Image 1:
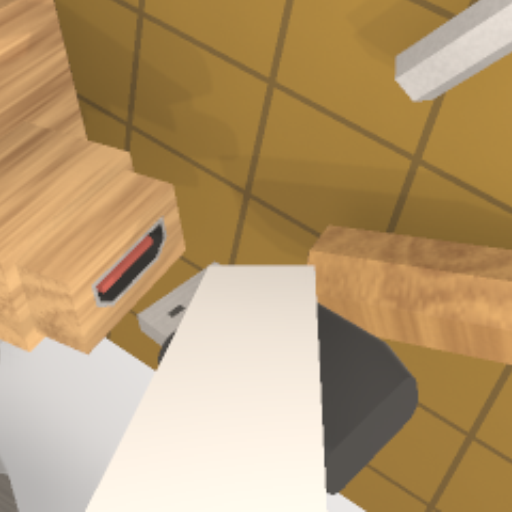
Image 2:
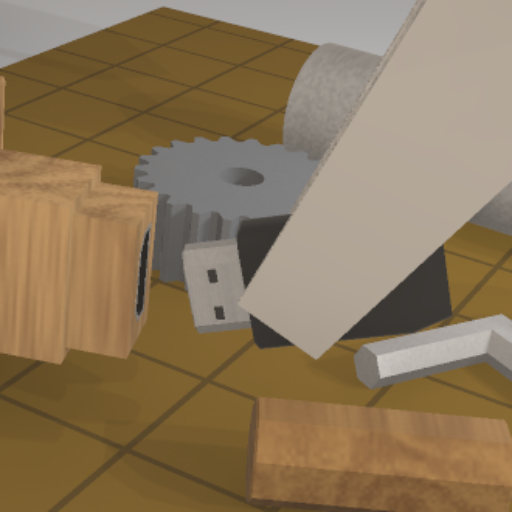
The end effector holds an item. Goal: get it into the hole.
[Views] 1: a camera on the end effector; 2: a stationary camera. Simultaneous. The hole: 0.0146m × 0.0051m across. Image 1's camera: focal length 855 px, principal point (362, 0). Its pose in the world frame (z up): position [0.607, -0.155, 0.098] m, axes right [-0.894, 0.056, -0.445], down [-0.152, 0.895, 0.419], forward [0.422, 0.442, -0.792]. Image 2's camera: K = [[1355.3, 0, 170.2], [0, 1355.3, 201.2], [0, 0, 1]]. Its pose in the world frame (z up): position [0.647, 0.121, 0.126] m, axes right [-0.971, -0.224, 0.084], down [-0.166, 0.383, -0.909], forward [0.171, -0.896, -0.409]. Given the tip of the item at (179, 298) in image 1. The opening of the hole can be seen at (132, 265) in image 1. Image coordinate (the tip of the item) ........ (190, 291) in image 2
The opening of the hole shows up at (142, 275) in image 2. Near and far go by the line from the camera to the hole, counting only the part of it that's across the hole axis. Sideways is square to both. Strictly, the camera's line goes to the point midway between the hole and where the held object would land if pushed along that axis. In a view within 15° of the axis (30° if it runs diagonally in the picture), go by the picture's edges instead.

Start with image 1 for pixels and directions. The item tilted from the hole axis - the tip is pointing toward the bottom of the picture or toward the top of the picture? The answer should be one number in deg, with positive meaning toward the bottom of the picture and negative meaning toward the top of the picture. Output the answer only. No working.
-9
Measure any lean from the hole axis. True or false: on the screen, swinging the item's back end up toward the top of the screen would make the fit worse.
False
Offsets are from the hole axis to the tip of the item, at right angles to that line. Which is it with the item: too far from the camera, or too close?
Too far from the camera, 2.3 mm.
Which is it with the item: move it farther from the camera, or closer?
Move it closer to the camera, 2.3 mm.
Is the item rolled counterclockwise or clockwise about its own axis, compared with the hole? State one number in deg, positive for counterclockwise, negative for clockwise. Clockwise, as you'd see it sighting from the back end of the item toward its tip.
-2
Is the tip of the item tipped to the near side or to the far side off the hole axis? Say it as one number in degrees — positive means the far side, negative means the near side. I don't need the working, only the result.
14
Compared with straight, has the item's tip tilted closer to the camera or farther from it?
Farther from the camera.
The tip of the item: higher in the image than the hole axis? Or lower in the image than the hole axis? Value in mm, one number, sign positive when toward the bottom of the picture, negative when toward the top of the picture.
2.1
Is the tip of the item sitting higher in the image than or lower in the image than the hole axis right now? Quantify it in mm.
lower, 2.1 mm
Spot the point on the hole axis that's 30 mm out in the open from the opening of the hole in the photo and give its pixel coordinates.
(305, 328)
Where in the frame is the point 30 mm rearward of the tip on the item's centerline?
(321, 397)
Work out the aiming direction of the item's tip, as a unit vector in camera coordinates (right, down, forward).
[-0.73, -0.18, 0.66]
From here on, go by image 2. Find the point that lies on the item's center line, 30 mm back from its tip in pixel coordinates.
(386, 269)
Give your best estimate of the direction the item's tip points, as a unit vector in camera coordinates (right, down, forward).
[-0.97, 0.12, 0.19]
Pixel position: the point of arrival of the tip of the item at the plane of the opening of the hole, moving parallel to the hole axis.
(137, 282)
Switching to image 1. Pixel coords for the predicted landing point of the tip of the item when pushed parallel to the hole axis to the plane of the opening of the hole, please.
(134, 282)
